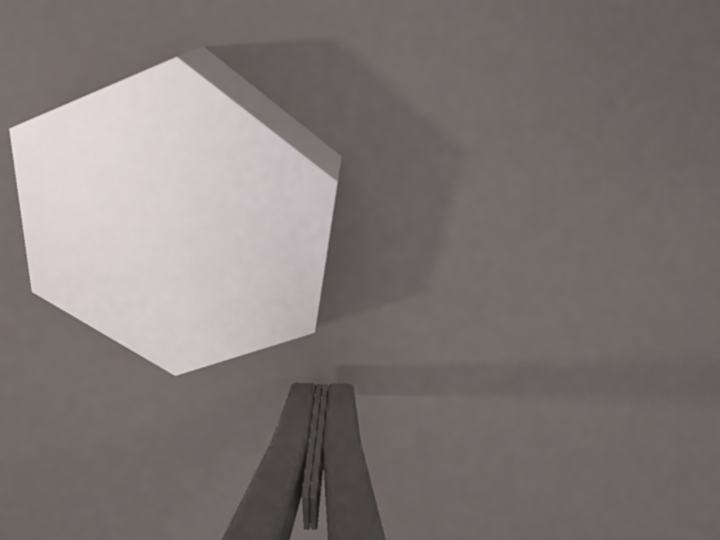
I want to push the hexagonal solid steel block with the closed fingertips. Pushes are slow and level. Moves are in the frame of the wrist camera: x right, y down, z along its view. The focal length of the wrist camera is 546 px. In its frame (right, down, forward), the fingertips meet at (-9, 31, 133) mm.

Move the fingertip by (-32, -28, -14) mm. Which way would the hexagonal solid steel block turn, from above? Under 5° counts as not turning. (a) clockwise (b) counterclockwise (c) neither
a
